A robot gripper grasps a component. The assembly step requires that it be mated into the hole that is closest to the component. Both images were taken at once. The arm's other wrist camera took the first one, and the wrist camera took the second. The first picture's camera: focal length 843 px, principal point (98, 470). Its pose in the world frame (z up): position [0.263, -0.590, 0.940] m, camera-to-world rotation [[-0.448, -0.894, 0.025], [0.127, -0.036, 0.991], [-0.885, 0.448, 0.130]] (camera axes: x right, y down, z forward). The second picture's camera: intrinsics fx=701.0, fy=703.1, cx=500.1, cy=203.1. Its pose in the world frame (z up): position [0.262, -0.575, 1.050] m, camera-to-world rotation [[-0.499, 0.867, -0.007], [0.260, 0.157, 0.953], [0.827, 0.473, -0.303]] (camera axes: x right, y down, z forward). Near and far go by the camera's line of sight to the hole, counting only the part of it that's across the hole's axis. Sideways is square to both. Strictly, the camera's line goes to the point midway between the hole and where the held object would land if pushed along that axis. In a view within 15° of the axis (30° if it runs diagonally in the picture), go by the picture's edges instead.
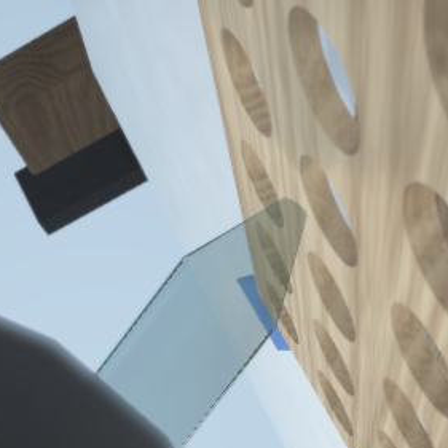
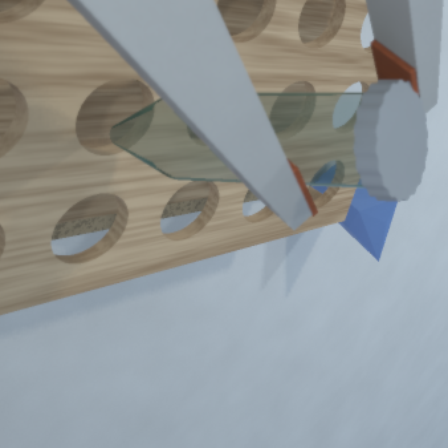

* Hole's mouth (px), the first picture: (327, 211)
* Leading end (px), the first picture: (295, 207)
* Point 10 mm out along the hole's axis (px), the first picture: (277, 238)
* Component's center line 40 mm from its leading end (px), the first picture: (159, 384)
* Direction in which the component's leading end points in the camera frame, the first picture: [0.61, -0.79, -0.08]
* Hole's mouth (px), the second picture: (117, 117)
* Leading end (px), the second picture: (118, 135)
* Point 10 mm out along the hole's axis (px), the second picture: (142, 134)
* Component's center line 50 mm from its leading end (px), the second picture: (287, 138)
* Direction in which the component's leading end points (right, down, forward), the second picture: [-0.95, -0.05, 0.30]
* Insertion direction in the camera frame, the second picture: [-0.83, -0.47, 0.30]
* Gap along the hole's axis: 5.1 mm
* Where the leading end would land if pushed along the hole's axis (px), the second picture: (105, 126)
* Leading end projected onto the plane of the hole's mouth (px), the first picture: (321, 193)

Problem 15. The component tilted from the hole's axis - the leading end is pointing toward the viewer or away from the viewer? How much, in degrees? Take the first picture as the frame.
Away, 7°

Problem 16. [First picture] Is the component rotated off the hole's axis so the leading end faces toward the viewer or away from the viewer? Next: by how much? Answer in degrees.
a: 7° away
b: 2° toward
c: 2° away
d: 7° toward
a

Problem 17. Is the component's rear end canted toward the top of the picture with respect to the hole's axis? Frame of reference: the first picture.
No

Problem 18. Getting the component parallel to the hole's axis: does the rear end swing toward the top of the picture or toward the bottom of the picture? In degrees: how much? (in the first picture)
Up, 25°

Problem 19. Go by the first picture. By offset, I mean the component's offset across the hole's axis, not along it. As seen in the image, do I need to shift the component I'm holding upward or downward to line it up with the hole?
downward

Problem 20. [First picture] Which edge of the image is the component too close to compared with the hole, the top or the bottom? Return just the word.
top

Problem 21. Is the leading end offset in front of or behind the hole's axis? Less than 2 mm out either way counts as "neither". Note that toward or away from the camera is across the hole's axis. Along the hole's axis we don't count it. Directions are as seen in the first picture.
neither

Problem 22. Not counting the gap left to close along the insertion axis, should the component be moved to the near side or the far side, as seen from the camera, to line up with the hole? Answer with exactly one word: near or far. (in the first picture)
far
